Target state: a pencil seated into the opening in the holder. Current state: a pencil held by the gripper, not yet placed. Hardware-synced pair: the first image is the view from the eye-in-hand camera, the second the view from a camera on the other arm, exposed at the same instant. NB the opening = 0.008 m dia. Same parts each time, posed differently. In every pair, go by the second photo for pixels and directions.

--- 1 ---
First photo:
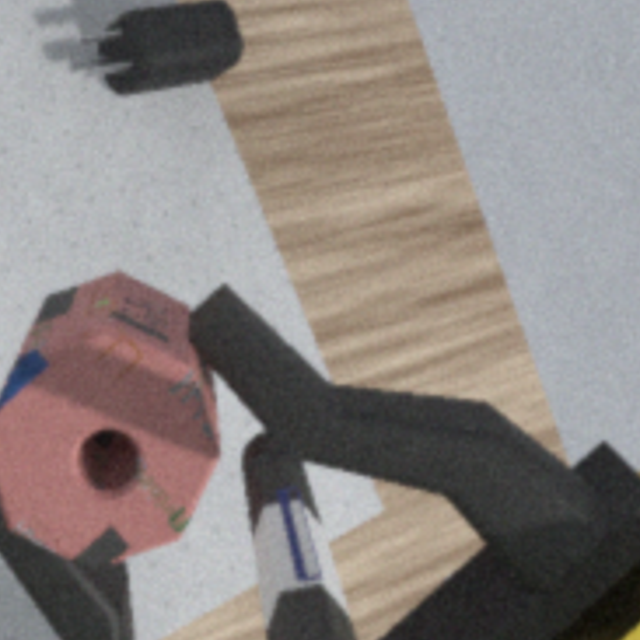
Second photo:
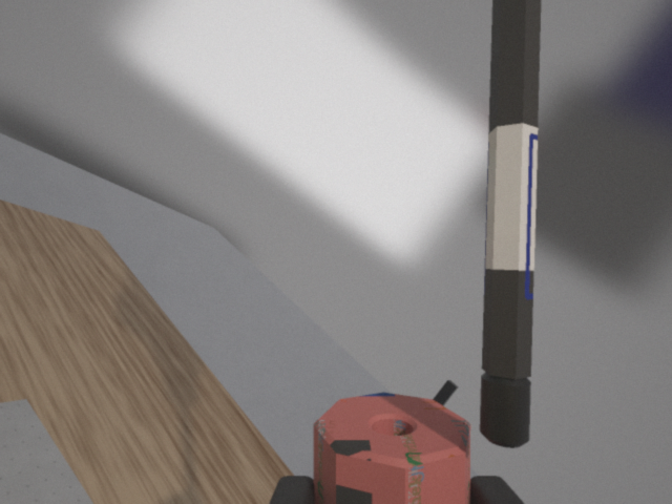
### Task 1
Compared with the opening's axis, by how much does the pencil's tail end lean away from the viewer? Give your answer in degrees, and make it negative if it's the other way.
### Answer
+3
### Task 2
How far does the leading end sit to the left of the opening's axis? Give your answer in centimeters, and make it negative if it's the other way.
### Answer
-1.90
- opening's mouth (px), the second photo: [392, 424]

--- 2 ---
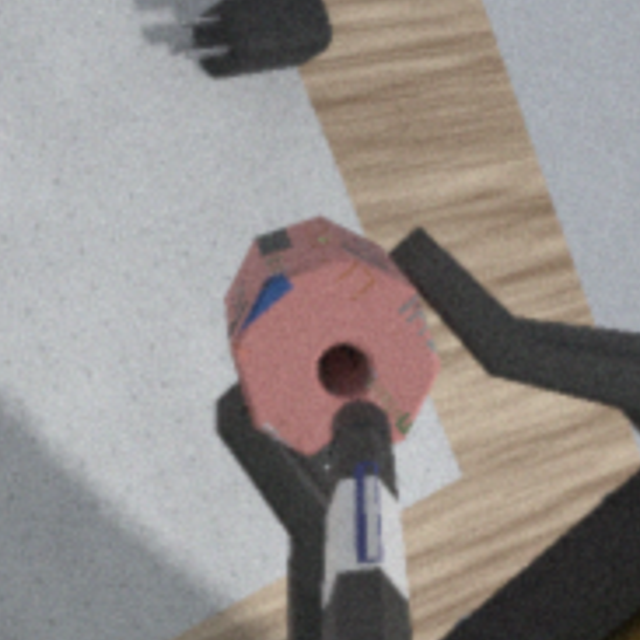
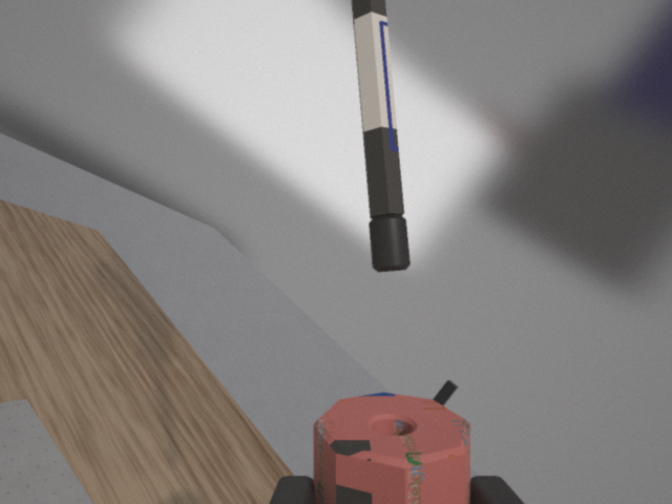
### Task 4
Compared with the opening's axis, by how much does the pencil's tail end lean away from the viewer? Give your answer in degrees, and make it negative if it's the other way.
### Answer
+4
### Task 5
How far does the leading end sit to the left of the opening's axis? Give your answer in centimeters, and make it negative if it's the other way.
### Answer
+0.02
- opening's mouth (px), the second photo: [392, 424]
